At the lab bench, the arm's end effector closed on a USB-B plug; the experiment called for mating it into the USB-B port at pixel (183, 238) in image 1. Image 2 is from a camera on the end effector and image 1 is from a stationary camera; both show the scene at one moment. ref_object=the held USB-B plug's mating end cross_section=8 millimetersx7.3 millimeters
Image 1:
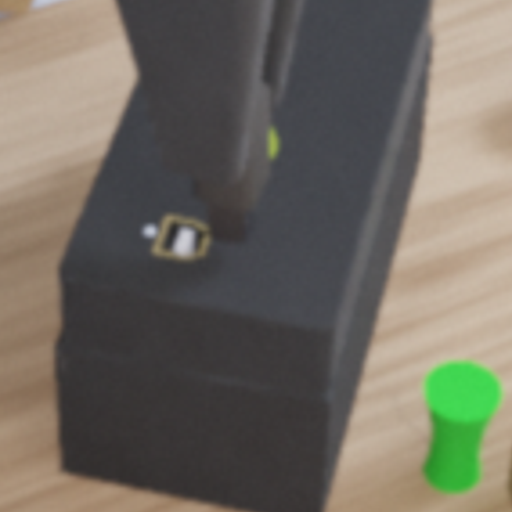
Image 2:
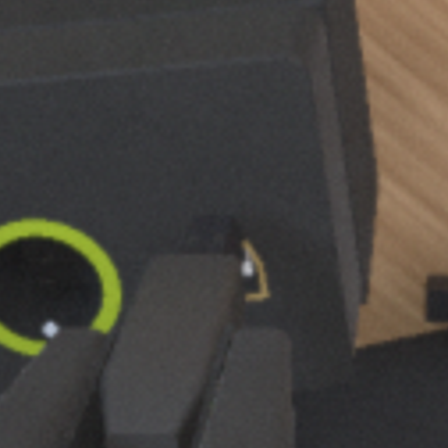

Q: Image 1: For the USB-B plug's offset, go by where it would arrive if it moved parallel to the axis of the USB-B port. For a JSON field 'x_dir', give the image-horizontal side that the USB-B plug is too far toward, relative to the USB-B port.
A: right
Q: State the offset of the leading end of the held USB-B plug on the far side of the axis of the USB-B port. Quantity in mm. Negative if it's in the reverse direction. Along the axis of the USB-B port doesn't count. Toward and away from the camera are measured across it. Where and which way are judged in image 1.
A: -3
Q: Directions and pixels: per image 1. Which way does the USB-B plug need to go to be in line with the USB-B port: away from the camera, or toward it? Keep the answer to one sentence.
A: It needs to go away from the camera.
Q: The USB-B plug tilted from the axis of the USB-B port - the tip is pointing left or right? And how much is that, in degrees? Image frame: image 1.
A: 2 deg right
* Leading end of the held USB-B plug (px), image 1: (232, 229)
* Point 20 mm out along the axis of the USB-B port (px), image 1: (183, 166)
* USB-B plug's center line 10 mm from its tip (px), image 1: (231, 193)
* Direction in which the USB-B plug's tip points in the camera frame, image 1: [0.03, 0.72, 0.70]
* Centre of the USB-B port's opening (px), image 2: (229, 272)
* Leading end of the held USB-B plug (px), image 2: (215, 236)
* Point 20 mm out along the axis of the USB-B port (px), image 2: (201, 365)
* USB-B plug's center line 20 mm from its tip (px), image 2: (184, 333)
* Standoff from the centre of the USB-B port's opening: 6 mm
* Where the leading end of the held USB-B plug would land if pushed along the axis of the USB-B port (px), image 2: (223, 213)
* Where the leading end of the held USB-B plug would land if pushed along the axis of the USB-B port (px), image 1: (231, 251)
